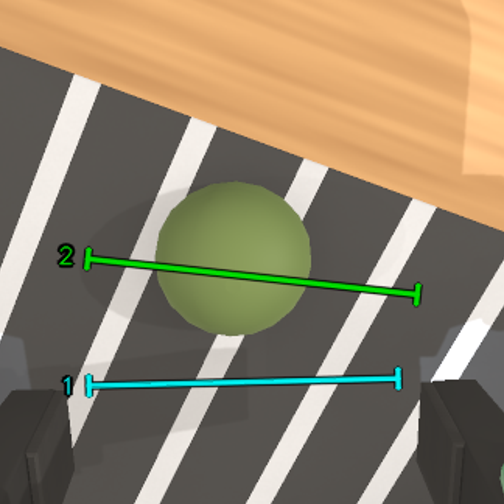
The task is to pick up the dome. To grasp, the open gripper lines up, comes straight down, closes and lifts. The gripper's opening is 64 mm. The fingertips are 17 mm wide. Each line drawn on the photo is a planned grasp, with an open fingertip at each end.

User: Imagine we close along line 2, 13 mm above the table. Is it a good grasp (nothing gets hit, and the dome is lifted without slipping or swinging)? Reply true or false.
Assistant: false
